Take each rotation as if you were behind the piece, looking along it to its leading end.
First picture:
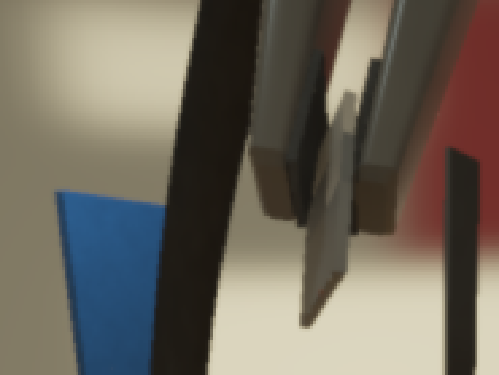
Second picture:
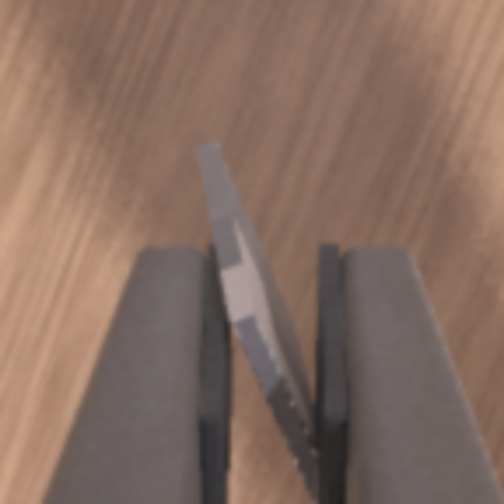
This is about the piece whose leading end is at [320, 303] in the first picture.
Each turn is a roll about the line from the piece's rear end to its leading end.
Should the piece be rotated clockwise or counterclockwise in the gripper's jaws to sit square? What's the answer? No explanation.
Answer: Clockwise

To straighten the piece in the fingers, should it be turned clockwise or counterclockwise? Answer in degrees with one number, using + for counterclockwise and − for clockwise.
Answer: -19.5
